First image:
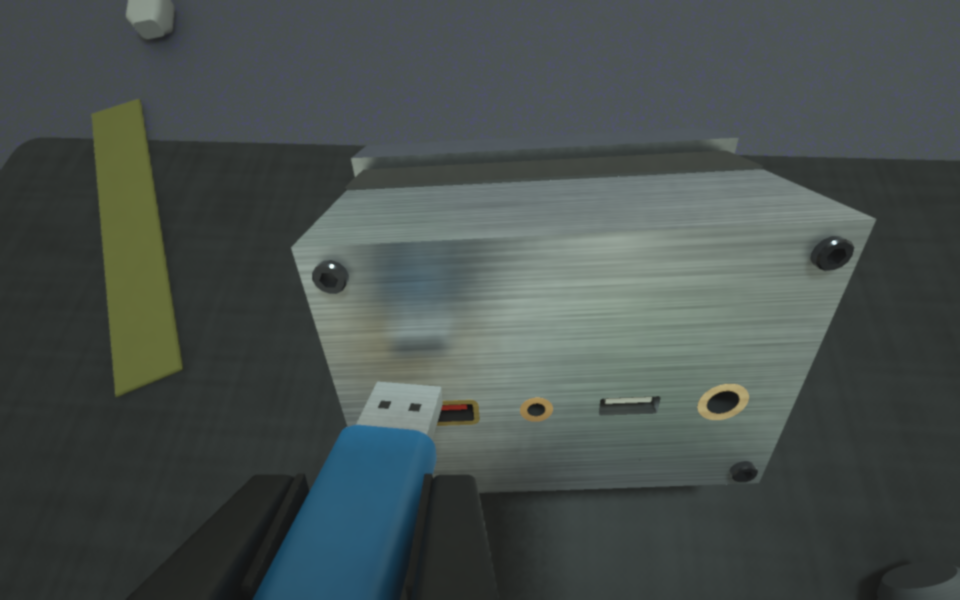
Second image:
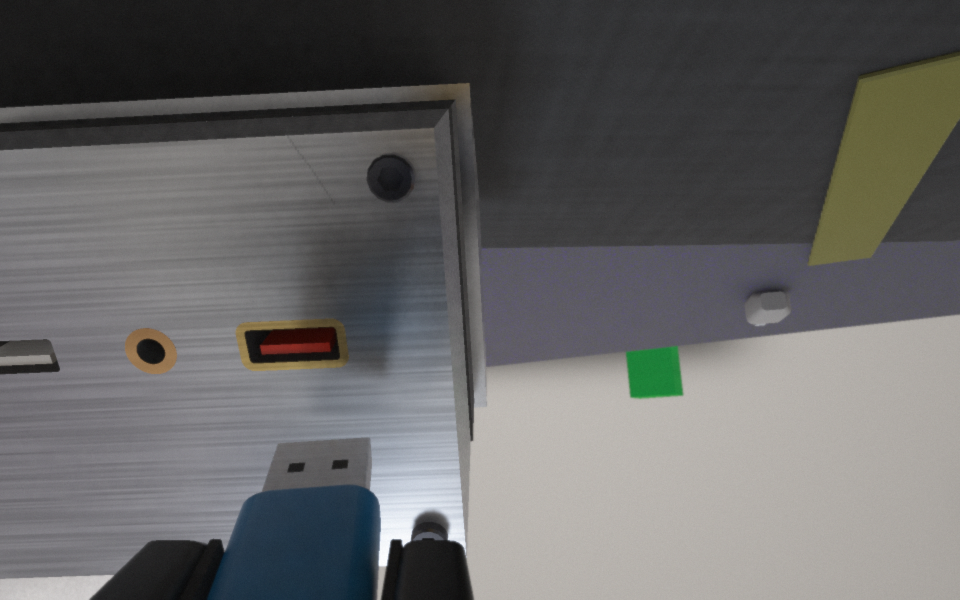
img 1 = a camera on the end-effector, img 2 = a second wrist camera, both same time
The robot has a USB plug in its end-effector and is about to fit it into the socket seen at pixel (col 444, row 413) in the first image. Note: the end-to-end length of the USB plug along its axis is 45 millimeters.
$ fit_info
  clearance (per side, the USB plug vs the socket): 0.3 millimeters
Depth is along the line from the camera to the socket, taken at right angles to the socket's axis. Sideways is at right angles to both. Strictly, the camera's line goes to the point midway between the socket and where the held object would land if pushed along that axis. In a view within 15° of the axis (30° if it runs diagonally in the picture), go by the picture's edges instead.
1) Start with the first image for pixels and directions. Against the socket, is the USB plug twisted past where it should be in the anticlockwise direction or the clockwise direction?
clockwise

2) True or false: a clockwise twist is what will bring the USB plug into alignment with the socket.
False

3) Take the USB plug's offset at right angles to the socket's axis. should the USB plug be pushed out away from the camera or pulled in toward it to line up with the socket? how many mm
pushed out away from the camera, 11.4 mm

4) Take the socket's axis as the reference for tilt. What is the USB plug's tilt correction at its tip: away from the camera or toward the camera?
The tip needs 2° away from the camera.

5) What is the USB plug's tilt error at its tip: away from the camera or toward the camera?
The tip is off by 2° toward the camera.

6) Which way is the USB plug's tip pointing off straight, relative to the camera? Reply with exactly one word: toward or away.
toward

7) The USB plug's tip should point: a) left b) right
a

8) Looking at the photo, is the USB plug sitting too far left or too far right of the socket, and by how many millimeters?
Too far left, 7.3 mm

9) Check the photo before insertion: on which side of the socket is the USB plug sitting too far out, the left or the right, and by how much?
The left, 7.3 mm

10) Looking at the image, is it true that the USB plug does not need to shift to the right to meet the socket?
No
